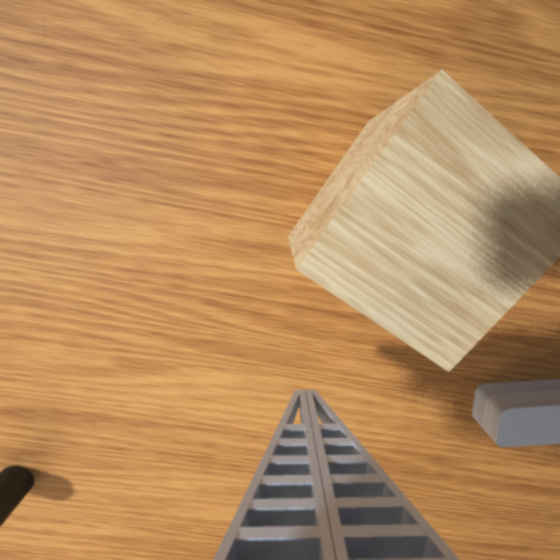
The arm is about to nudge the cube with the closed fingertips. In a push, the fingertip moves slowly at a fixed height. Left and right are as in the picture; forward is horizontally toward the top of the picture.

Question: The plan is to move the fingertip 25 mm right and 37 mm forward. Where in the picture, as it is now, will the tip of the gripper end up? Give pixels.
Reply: (392, 288)

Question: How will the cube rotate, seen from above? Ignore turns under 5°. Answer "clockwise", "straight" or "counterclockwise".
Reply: straight

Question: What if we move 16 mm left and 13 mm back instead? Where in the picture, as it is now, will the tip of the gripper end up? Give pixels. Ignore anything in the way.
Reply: (258, 428)

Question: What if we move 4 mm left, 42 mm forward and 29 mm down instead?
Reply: (289, 251)
